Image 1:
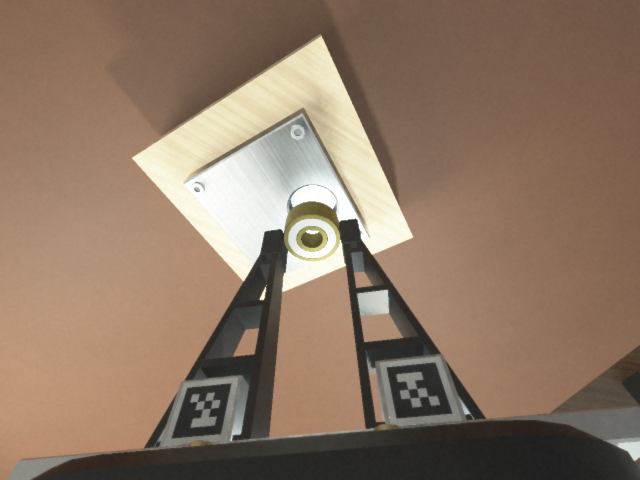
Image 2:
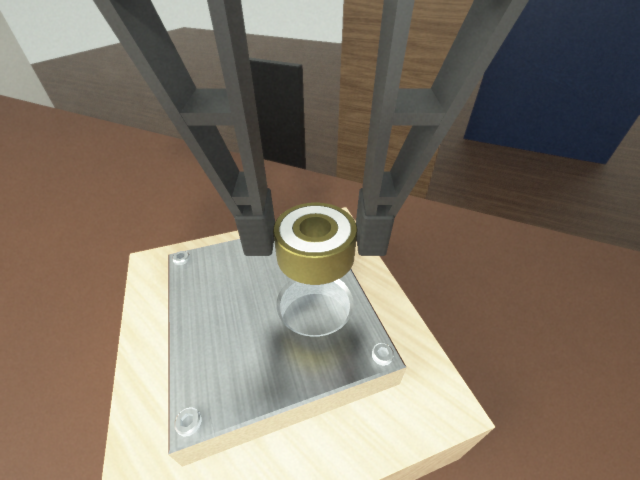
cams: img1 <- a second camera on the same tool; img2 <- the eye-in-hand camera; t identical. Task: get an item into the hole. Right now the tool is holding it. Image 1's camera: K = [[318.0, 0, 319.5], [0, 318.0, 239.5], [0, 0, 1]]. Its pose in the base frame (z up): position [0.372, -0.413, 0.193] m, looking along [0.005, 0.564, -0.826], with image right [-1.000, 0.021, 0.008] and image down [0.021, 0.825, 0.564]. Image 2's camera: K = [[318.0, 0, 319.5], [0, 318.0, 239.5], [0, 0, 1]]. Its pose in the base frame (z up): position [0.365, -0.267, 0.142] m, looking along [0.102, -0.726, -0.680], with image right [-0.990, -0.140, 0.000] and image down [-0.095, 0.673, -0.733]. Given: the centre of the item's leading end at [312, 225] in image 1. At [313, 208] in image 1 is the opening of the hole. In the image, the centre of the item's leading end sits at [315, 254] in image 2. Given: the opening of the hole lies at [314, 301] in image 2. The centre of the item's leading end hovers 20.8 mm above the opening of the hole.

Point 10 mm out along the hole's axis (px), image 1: [312, 218]
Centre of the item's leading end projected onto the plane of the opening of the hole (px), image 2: [316, 295]
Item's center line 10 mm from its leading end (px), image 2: [315, 230]
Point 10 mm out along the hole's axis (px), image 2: [314, 283]
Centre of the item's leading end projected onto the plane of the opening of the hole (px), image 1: [312, 203]
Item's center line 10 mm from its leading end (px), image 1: [312, 237]
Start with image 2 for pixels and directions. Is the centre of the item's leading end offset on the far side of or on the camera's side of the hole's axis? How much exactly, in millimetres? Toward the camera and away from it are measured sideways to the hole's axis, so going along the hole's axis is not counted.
Far side, 2.9 mm
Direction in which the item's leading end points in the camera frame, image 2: [0.00, 0.73, 0.68]
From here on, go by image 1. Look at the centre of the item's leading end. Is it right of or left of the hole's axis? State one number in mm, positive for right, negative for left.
-0.2
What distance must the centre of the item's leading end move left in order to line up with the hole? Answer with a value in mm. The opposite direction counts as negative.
-0.2
